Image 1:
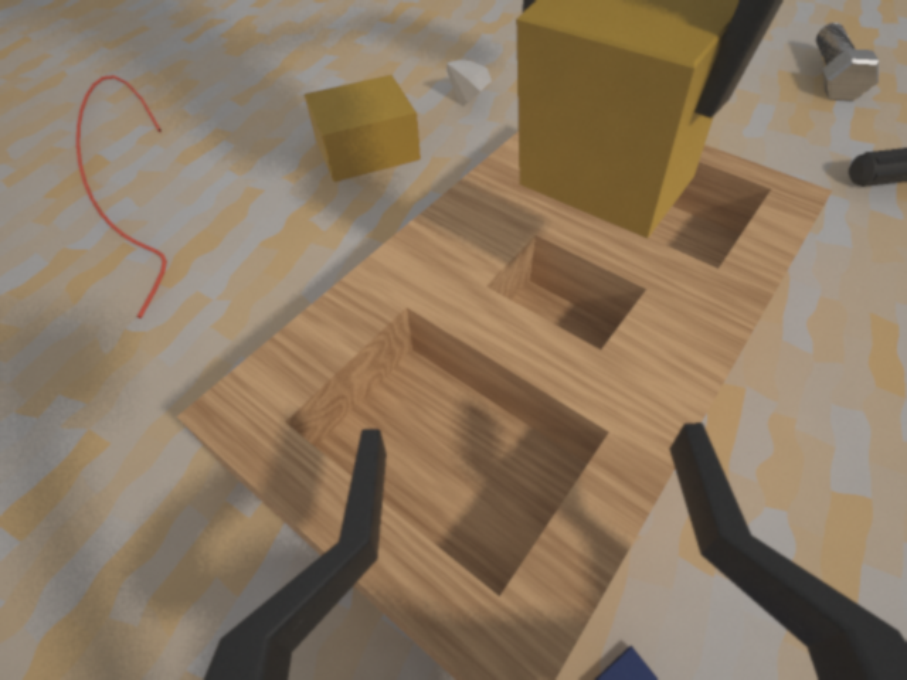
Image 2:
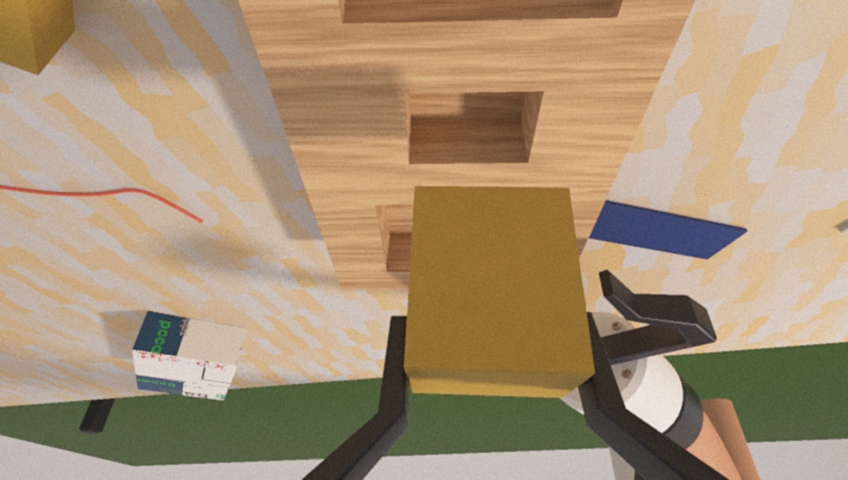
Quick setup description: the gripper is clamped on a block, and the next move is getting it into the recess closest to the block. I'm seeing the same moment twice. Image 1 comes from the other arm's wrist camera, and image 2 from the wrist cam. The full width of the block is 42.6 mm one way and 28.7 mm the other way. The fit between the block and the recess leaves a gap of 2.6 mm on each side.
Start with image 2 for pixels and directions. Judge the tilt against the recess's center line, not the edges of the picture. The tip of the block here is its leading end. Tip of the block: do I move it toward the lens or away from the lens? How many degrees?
Away from the lens, 7°

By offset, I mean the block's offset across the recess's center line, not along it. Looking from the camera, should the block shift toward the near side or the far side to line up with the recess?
Far side

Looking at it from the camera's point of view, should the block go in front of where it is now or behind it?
behind

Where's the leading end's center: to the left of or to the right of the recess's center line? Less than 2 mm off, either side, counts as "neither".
right

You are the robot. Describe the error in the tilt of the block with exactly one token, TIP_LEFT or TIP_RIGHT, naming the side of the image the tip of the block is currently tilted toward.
TIP_RIGHT

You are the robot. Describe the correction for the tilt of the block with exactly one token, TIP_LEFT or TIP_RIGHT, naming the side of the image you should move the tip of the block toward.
TIP_LEFT
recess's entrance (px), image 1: (565, 287)
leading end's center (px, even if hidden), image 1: (604, 182)
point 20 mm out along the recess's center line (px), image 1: (574, 248)
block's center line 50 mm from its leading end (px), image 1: (631, 11)
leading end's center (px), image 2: (486, 212)
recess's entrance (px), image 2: (470, 130)
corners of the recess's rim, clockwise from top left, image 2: (403, 93), (544, 91), (528, 162), (408, 164)
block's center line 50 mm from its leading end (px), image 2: (492, 380)
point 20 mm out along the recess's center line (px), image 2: (473, 169)
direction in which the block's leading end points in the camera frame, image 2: [0.04, -0.88, 0.48]
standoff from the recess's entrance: 44.0 mm
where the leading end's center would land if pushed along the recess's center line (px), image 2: (478, 117)
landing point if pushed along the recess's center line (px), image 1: (579, 280)
